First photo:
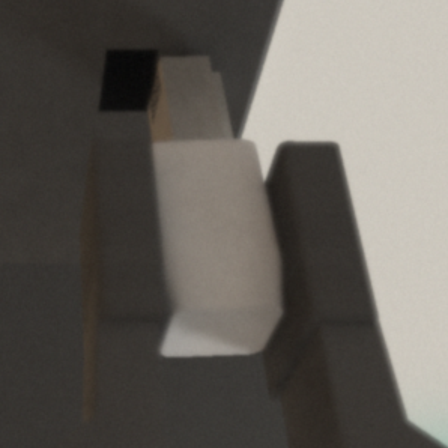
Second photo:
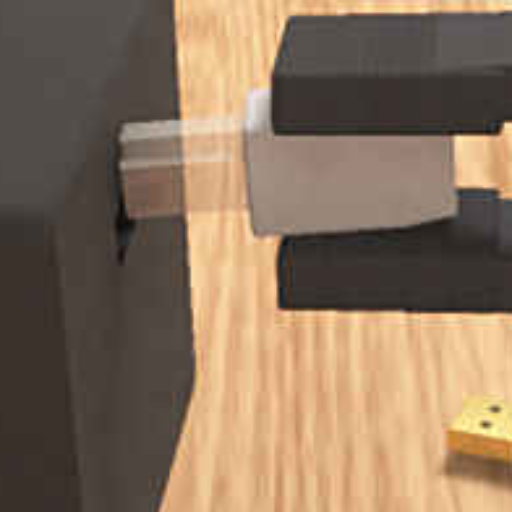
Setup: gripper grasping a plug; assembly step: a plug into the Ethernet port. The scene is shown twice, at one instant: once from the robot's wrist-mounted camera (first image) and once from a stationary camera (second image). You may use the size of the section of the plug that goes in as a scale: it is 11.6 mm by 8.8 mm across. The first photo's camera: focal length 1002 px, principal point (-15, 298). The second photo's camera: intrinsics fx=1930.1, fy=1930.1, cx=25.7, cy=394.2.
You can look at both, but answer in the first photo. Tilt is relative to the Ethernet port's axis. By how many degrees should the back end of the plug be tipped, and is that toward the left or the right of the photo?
2°, toward the left.

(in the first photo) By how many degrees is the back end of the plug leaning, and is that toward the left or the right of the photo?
2°, toward the right.

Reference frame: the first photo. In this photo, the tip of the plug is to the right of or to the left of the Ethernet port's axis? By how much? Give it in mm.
right, 7 mm

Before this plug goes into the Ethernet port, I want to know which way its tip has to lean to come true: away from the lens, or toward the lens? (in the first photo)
Away from the lens

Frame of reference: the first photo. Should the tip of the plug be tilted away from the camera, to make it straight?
Yes
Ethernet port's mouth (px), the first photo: (127, 81)
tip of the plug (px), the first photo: (177, 84)
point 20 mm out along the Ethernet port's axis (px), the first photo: (136, 191)
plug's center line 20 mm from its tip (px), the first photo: (197, 201)
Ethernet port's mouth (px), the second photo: (125, 223)
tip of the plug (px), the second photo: (126, 173)
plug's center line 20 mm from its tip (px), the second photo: (290, 160)
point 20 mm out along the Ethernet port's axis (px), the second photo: (285, 224)
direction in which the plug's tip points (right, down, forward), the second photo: [-0.98, 0.06, 0.20]
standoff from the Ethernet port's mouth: 1 mm
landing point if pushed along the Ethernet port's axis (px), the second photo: (121, 173)
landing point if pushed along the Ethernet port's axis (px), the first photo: (176, 80)

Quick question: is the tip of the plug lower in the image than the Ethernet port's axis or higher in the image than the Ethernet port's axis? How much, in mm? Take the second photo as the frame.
higher, 6 mm

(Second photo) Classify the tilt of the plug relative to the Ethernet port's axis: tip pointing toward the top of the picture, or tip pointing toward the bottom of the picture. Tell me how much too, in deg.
down, 5°

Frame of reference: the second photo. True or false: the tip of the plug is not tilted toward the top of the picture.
True
